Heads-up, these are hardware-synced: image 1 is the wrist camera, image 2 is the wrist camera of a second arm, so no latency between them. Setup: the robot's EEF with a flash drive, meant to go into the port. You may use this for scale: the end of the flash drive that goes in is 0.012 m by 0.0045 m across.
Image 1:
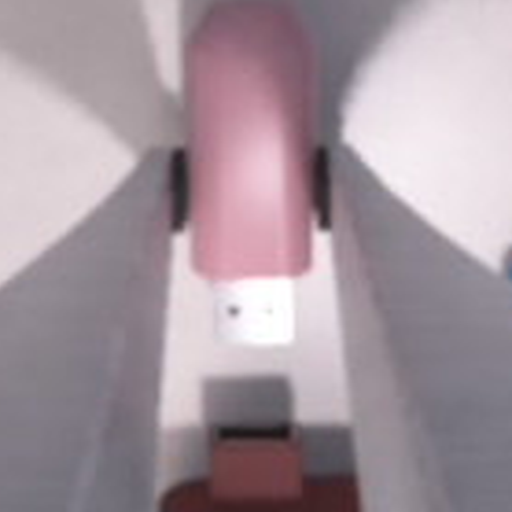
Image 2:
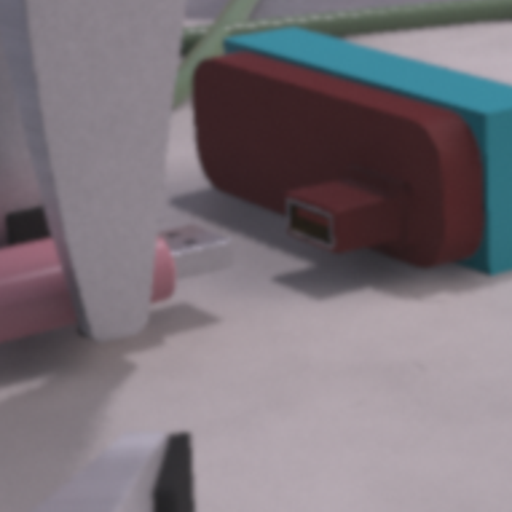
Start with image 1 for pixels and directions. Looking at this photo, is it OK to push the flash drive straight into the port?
Yes. It's lined up and straight, so guide it straight in.
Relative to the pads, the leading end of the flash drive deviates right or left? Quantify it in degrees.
0 degrees
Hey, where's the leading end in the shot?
x=253, y=336
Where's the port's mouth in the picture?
x=254, y=433
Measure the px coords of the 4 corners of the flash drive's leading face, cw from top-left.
x=215, y=329, x=291, y=328, x=292, y=342, x=214, y=343
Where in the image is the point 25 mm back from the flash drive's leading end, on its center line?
x=250, y=187
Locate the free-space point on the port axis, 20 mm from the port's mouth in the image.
x=252, y=327
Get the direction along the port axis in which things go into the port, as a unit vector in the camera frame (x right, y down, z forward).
[-0.02, 0.94, 0.34]
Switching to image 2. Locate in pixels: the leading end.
x=213, y=244
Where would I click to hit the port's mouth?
x=309, y=223
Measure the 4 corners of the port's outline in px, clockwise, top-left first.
x=288, y=200, x=330, y=216, x=332, y=246, x=289, y=229
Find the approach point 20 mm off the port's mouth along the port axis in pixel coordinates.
x=205, y=247
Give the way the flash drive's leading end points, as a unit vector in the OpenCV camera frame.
[0.75, -0.25, 0.61]
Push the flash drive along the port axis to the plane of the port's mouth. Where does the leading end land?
x=309, y=222
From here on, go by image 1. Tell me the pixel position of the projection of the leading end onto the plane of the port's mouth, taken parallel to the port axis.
x=255, y=434
